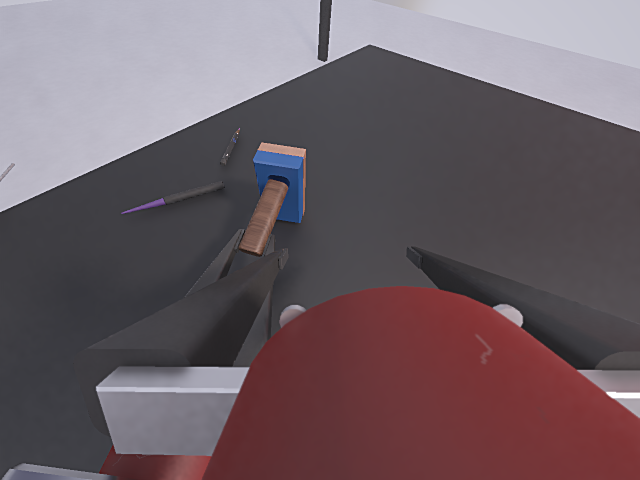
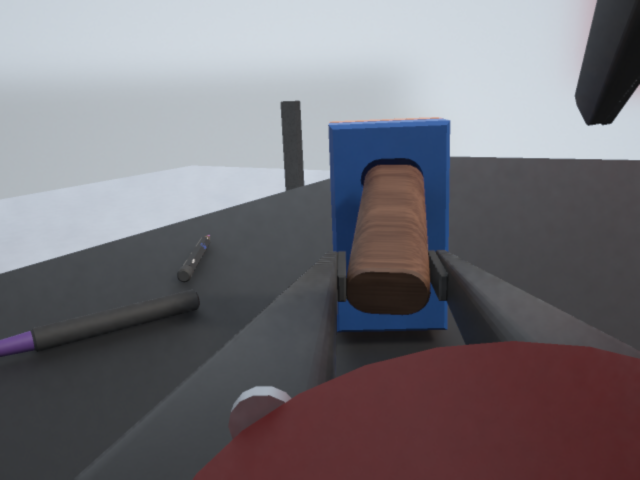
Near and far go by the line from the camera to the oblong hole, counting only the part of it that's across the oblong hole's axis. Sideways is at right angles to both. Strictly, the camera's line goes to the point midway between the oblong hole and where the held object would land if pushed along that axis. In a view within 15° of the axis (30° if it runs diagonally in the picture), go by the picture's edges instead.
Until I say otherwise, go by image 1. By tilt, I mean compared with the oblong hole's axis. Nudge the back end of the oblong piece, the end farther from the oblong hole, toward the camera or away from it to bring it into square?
Toward the camera
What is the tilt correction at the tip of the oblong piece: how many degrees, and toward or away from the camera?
14.6° away from the camera
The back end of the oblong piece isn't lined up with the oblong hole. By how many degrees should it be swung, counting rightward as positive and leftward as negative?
+1.7°
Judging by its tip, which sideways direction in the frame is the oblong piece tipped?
Right
